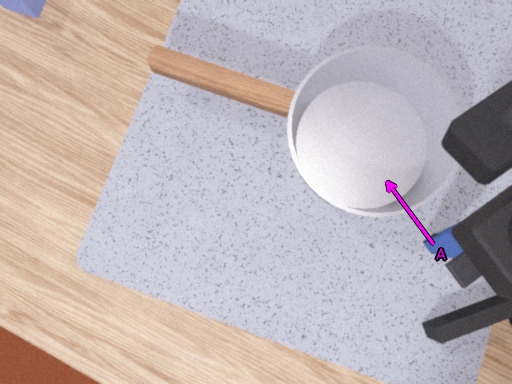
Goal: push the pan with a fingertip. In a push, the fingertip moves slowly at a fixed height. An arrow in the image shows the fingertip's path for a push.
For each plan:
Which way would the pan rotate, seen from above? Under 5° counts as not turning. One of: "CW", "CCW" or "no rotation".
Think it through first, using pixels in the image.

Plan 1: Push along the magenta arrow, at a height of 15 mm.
Center of mass: [356, 136]
Path: [432, 243] to [387, 182]
Looking along the push, its line passes 1 mm left of the center of mass.
That leaves almost no lever to turn it.
Answer: no rotation
